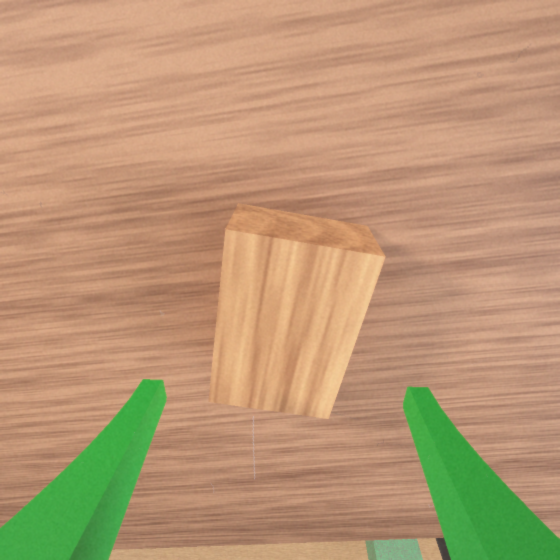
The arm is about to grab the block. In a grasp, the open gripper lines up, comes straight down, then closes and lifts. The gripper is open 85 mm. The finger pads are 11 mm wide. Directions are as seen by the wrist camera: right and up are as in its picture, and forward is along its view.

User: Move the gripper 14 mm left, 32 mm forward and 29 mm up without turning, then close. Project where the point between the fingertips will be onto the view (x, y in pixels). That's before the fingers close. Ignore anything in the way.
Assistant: (251, 303)

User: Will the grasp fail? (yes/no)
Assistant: yes

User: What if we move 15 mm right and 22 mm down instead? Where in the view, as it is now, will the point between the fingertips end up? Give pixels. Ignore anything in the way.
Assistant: (326, 454)

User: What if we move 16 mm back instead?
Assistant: (284, 408)

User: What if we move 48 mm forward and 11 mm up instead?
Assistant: (282, 337)
